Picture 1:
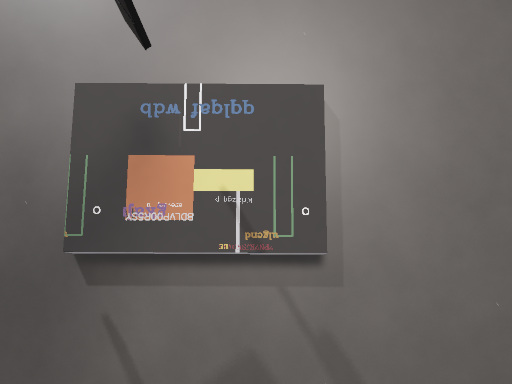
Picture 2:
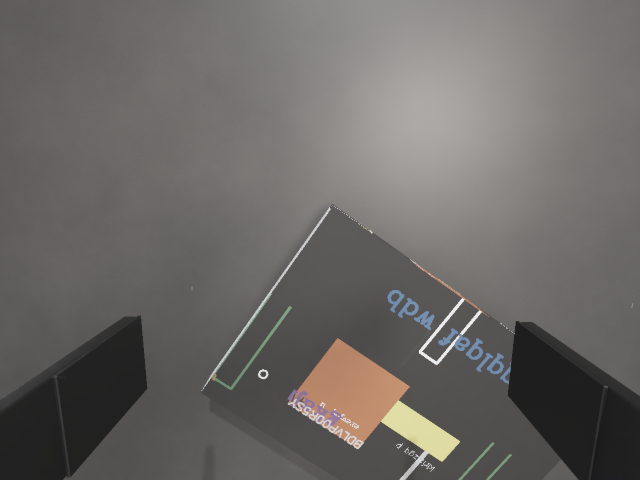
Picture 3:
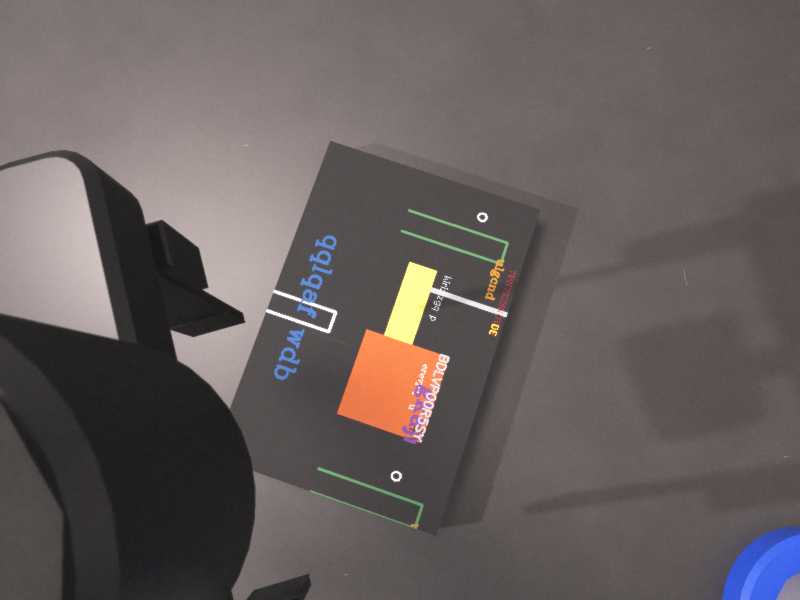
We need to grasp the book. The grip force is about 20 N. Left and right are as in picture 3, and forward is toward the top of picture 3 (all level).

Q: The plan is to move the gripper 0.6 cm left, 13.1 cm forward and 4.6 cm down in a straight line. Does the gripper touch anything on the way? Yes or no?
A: No
